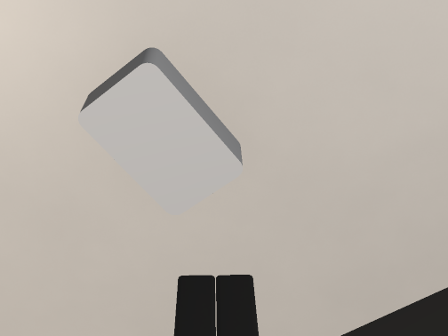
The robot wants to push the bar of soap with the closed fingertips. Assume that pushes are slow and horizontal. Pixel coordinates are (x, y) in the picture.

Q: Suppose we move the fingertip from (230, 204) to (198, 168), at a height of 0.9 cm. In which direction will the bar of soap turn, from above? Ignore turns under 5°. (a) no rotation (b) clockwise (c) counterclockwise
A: a
